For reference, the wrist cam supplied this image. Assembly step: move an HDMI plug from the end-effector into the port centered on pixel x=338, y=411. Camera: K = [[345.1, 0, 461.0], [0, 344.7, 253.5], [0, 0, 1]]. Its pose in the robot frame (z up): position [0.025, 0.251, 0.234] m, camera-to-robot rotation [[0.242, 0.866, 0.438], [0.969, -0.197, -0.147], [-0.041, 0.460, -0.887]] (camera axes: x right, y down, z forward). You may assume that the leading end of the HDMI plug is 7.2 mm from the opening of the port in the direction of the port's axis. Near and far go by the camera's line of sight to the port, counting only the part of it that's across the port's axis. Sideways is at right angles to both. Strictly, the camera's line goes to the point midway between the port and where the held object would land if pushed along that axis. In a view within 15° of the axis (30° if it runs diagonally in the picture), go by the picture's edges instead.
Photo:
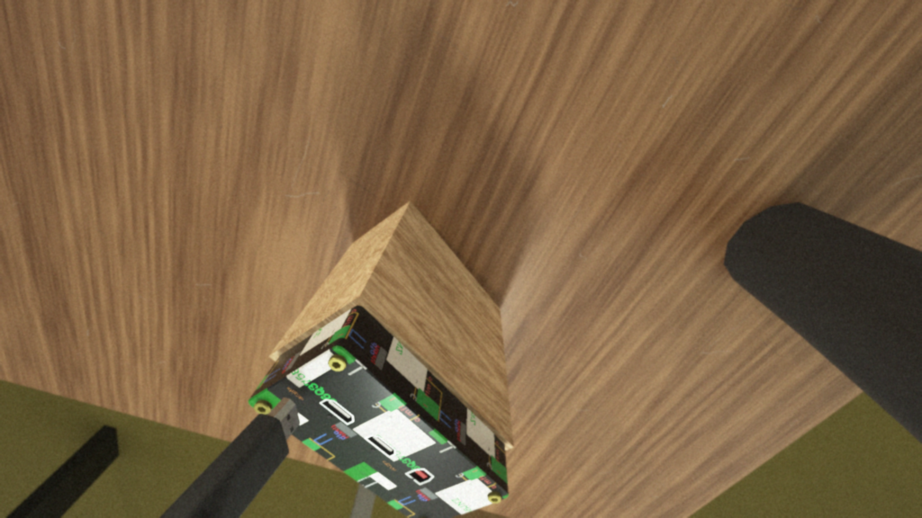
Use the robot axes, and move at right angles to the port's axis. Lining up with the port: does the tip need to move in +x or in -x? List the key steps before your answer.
Move right ≈ 15.2 mm, along [0.66, 0.75, 0.00]
Move away from the camera ≈ 1.3 mm, along [0.75, -0.66, 0.00]
x: 15.2 × 0.66 + 1.3 × 0.75 = 11.0 mm
So: +x
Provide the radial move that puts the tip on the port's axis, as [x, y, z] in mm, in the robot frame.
[11.0, 10.6, 0.0]
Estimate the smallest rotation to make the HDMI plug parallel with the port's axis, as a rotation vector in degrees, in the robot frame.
[-13, 5, 0]
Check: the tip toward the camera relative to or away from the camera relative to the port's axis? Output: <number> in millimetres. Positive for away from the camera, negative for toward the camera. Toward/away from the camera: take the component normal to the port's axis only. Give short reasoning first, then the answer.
Tip at (293, 411), port at (338, 411)
Gap along the axis ≈ 7.2 mm
Pushed straight in, it lands at (302, 395)
Its miss has a component of 2.2 px toward the camera
Scale that way ≈ 1.7 px/mm
Offset = 2.2 / 1.7 = 1.3 mm
So: -1.3
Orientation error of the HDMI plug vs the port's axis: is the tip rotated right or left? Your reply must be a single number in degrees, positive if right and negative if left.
13
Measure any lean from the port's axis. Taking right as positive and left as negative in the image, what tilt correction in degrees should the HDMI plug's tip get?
-13°
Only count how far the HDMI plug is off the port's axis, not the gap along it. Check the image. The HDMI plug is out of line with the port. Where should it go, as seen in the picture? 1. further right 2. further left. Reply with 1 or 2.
1
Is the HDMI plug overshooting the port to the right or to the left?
left
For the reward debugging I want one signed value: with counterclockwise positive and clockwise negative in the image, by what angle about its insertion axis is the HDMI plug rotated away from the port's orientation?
-38°
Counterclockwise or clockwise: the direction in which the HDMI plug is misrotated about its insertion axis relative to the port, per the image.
clockwise
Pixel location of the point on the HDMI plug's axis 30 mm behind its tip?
(221, 495)
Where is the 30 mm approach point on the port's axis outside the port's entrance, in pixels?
(305, 493)
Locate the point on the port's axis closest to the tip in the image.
(332, 427)
